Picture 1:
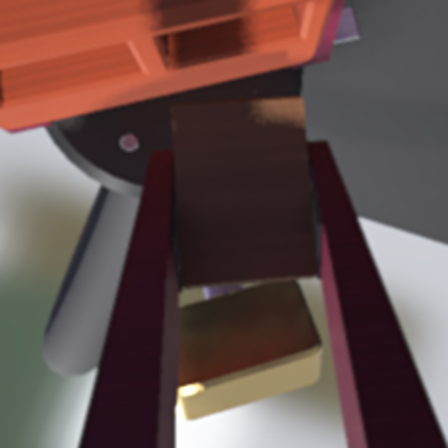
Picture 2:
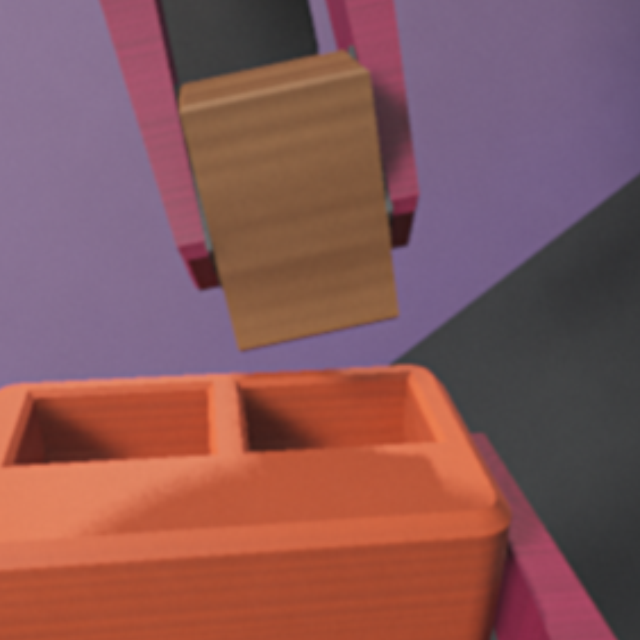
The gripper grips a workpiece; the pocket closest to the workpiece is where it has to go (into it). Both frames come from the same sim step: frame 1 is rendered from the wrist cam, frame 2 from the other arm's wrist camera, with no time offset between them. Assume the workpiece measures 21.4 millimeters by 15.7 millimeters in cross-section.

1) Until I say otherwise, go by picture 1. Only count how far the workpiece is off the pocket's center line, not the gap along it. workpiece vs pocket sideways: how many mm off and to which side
2.8 mm, left

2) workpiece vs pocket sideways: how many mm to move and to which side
2.8 mm, right

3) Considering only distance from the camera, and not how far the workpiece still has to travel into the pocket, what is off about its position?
It is too close to the camera

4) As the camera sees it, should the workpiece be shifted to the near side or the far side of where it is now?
the far side

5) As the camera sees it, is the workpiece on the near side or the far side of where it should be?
the near side

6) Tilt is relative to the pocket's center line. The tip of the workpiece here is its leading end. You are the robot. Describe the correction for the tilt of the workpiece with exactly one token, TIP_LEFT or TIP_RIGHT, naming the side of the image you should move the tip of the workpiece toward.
TIP_LEFT
